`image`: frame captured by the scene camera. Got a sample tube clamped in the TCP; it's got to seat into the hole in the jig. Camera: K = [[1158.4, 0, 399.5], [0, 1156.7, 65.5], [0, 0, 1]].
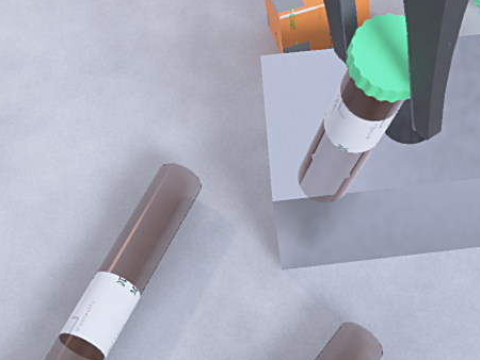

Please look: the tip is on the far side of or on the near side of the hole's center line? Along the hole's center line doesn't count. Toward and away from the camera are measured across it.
near side
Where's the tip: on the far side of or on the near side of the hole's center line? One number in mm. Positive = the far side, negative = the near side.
-31
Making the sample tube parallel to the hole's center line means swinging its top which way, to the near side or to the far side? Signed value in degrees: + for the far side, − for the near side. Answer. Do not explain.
15
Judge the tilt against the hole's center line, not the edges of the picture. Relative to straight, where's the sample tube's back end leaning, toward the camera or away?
It's leaning toward the camera.
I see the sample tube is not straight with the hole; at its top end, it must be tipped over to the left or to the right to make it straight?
It must be tipped to the left.
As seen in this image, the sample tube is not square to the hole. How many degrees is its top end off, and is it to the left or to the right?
12 degrees, to the right
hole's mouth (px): [409, 120]
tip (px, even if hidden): [323, 178]
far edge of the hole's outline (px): [408, 98]
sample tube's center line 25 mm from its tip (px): [338, 152]
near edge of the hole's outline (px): [410, 144]
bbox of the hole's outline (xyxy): [380, 98, 437, 144]
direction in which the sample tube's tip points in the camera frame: [-0.23, 0.40, 0.88]
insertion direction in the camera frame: [-0.01, 0.63, 0.77]
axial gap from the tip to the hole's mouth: 12 mm
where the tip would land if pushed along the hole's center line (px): [325, 198]
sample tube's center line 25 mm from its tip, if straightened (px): [320, 133]
